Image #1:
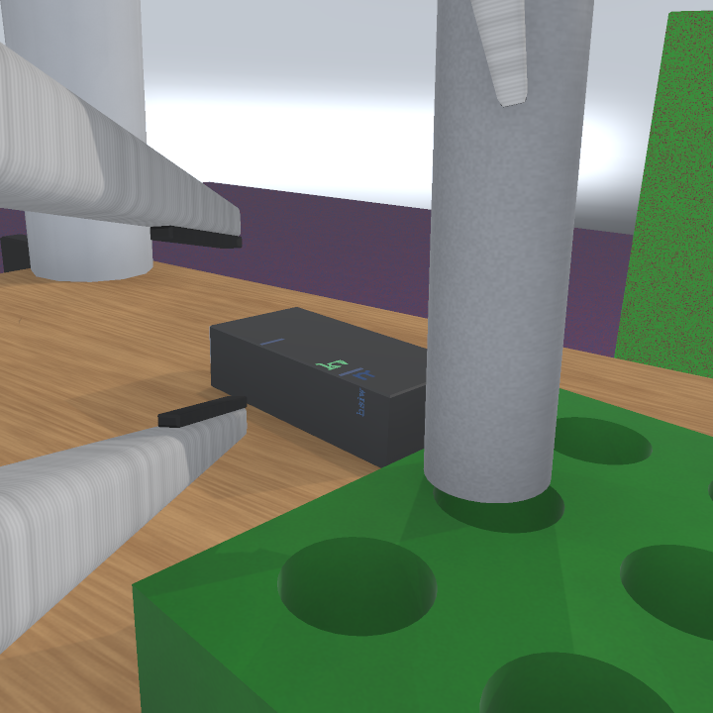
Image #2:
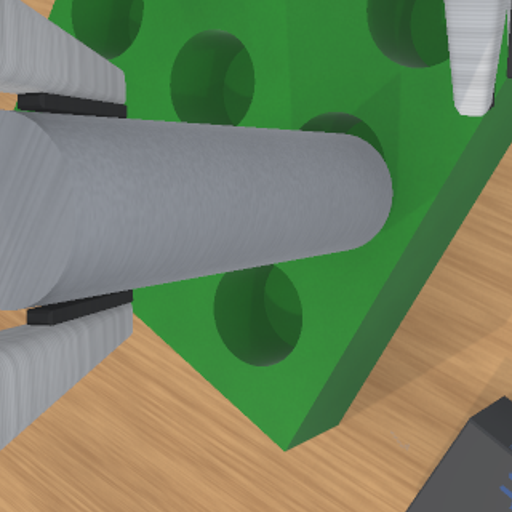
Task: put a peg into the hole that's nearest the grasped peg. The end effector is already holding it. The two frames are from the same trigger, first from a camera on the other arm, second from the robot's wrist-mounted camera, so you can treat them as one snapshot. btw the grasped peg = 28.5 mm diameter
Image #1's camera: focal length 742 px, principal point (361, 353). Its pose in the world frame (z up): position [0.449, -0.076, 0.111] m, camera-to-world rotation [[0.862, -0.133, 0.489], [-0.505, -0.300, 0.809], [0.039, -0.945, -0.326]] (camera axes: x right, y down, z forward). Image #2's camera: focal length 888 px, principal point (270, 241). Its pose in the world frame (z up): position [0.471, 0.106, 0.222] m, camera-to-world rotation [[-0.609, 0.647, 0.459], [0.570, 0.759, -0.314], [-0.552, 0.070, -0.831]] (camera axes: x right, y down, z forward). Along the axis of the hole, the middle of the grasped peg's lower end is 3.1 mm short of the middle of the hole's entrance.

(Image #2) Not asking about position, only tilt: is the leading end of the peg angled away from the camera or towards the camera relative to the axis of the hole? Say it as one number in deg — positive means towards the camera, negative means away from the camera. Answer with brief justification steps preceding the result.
Leading end at (338, 192)
50 mm back along its center line: (222, 198)
If it were straight, that would be at (214, 198)
The difference has a component of 8.1 px towards the camera
At about 4.09 px/mm, that's 8.1 / 4.09 = 2.0 mm
Its tail end leans asin(2.0 / 50) = 2° that way, so its leading end points away from the camera
Final answer: -2
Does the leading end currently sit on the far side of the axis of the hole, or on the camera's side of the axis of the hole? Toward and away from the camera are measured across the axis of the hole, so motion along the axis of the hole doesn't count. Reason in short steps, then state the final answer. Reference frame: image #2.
Image #2: leading end at (338, 192), hole at (333, 170)
Image #1: leading end at (486, 471), hole at (498, 497)
Let g be the gap along the axis, d the offset away from image #2's camera, and s the offset downward in image #2
s ≈ 5.5 mm
In image #2 it looks -1.2 mm out along the axis: 0.49 g + 0.87 d - 0.02 s = -1.2
In image #1 it looks 5.3 mm out along the axis: 0.88 g + 0.02 d + 0.48 s = 5.3
Solving: g = 3.1 mm, d = -3.0 mm
Final answer: camera's side
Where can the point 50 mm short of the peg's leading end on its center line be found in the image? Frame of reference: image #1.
(499, 253)
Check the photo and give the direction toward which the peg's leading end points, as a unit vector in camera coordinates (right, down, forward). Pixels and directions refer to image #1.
[0.00, 0.95, 0.32]
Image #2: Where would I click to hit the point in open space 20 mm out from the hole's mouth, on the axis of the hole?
(290, 170)
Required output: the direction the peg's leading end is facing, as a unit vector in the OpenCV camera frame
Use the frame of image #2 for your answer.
[0.52, -0.07, 0.85]
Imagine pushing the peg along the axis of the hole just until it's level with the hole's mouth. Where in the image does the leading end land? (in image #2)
(344, 192)
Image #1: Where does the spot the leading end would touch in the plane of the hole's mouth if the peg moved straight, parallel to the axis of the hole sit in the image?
(485, 483)
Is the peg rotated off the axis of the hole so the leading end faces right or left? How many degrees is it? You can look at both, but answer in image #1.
right, 2 degrees
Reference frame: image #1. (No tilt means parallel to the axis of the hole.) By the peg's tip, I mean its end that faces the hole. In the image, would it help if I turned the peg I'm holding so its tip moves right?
No
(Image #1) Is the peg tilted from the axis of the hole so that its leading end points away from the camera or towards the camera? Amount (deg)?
0 degrees
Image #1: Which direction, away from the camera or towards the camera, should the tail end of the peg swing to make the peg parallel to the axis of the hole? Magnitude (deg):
0 degrees
